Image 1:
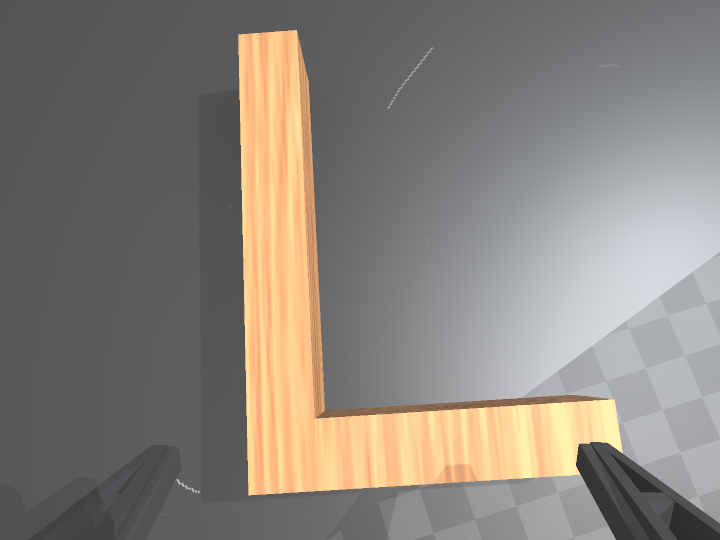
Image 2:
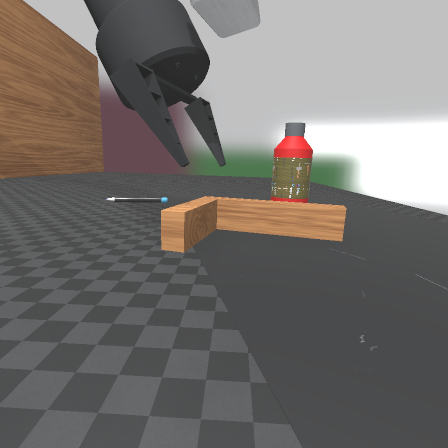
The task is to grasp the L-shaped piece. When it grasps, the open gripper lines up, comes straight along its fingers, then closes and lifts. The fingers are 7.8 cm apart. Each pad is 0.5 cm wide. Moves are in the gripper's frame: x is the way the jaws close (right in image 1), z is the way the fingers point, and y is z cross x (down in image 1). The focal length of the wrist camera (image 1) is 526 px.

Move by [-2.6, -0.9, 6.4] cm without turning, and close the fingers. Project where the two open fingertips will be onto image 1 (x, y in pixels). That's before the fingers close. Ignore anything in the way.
[164, 297] and [417, 293]

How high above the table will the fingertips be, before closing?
0.9 cm

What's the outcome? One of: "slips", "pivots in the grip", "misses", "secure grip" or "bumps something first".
secure grip

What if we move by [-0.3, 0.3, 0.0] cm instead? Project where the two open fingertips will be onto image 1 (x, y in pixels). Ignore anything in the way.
[169, 470] and [560, 468]

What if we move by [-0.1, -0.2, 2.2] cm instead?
[205, 387] and [536, 383]

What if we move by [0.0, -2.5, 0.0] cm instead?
[162, 344] and [591, 339]

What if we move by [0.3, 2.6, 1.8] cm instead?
[232, 495] and [550, 493]

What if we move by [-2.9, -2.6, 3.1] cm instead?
[91, 284] and [417, 279]
